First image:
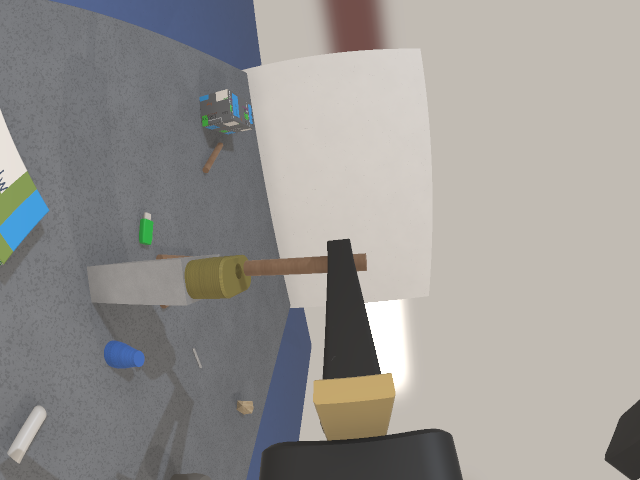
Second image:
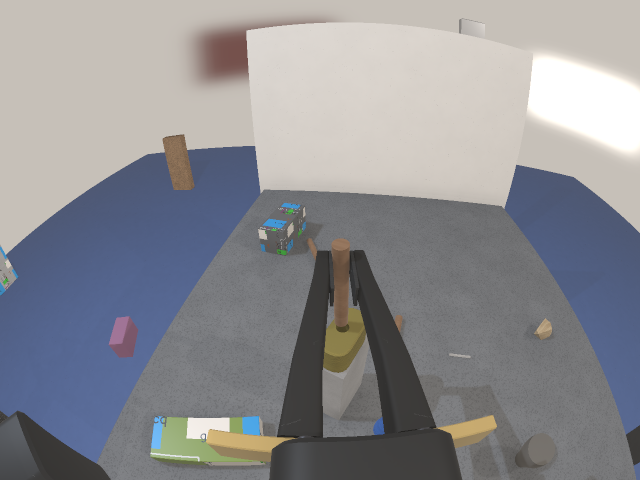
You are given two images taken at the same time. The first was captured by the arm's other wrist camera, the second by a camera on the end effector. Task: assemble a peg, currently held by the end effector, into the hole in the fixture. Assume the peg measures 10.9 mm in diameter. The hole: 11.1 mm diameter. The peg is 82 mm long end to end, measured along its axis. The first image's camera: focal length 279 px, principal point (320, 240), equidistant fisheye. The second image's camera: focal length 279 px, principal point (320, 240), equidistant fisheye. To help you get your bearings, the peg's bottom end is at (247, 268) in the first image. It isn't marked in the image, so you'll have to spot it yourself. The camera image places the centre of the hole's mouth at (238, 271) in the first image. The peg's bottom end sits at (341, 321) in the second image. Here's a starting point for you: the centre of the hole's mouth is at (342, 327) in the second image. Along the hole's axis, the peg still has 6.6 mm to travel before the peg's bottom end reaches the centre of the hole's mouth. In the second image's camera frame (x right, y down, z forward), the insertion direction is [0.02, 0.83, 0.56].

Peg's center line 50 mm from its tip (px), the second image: (341, 280)
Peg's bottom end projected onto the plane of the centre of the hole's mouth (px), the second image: (340, 326)
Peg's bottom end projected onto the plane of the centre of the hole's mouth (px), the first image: (238, 268)
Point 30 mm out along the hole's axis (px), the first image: (279, 268)
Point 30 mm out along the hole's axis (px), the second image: (344, 302)
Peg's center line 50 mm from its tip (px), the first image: (316, 264)

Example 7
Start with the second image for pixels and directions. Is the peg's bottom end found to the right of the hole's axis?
No
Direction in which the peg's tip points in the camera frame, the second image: [0.06, 0.76, 0.64]

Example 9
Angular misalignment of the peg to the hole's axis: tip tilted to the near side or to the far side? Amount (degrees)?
Far side, 6°

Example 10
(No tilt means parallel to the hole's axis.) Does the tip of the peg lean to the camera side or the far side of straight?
It leans to the far side, by 6°.
